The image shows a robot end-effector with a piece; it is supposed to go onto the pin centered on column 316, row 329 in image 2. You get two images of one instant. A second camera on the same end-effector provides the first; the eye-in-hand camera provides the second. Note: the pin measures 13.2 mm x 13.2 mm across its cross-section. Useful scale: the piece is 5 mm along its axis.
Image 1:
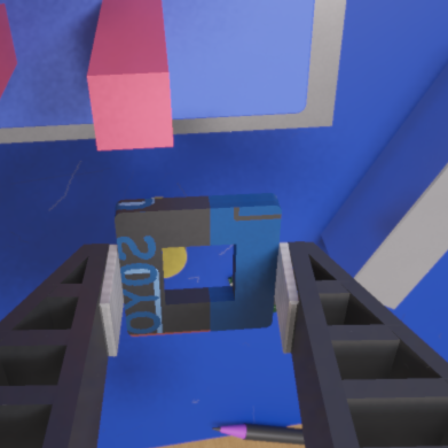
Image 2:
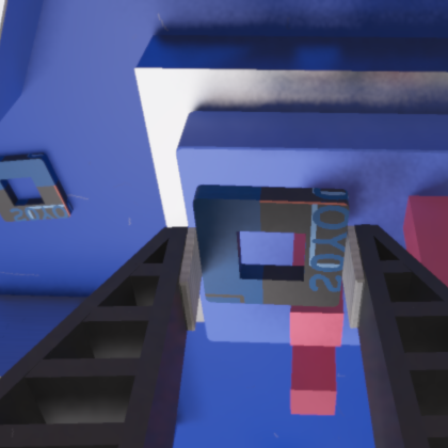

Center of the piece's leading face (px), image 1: [198, 260]
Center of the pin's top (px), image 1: [132, 112]
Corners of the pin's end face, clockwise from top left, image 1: [87, 75], [168, 72], [173, 146], [97, 150]
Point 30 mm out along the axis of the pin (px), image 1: [128, 206]
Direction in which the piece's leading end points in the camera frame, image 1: [-0.10, -0.60, 0.79]
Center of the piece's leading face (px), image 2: [272, 241]
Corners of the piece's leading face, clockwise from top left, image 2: [195, 183], [349, 188], [338, 291], [208, 286]
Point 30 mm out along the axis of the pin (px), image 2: [316, 440]
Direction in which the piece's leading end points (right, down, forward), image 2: [0.04, -0.68, 0.73]
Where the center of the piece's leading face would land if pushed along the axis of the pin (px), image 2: [273, 238]
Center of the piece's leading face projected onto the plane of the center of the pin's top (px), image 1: [197, 257]
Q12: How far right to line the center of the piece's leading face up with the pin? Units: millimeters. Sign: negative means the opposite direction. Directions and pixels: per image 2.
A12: 10.9
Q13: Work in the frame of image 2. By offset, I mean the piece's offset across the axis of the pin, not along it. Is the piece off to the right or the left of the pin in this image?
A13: The left
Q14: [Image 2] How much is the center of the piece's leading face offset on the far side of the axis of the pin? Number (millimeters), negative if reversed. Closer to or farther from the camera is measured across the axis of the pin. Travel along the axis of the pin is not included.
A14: -31.2
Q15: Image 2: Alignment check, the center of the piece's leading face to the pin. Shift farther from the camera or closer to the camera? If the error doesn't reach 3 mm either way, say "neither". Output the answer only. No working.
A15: Farther
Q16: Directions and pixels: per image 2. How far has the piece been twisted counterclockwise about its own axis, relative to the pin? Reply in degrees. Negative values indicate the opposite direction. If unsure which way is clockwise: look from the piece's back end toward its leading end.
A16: -1
